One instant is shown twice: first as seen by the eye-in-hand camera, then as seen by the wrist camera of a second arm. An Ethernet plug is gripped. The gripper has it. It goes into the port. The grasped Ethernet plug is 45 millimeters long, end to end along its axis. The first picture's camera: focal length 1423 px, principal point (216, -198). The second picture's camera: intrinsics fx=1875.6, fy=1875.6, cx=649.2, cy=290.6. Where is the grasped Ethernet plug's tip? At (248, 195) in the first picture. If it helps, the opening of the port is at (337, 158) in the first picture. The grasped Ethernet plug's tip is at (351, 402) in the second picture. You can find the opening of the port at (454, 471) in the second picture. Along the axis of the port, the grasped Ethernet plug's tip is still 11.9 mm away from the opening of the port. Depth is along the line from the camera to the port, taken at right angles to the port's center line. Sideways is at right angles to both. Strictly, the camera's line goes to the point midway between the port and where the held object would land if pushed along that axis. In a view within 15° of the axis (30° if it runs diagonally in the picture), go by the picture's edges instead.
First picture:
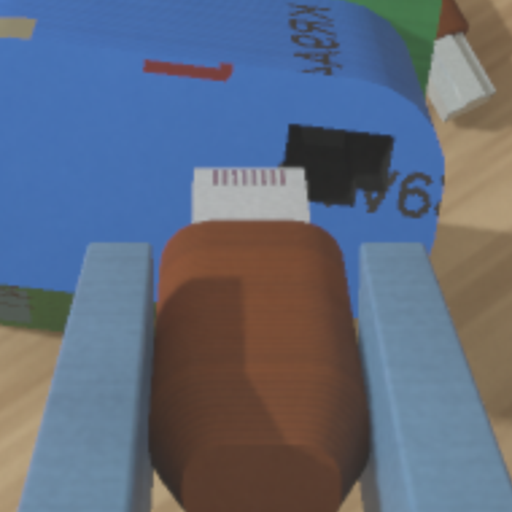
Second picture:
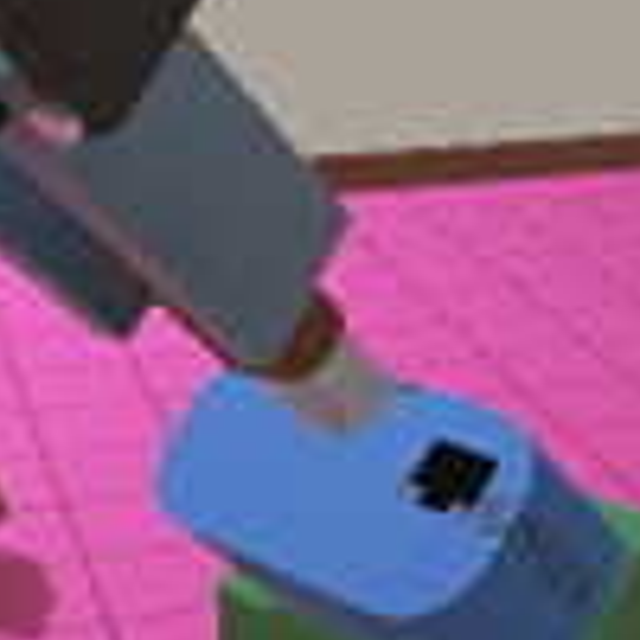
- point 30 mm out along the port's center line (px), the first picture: (364, 306)
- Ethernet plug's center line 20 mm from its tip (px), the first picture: (253, 301)
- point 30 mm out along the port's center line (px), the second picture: (329, 348)
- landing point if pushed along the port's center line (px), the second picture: (398, 448)
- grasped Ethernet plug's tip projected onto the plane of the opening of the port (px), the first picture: (246, 144)
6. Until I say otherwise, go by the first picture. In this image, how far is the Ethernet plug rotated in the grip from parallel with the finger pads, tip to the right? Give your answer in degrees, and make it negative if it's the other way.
0
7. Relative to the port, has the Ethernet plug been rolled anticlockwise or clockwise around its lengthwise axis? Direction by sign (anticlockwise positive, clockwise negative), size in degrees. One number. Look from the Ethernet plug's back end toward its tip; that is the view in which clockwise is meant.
7
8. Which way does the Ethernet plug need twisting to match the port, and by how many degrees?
Clockwise, 7°
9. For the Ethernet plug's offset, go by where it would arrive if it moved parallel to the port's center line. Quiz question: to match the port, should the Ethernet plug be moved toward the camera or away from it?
Away from it
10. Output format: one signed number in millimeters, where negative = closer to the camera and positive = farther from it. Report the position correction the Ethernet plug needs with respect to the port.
2.9
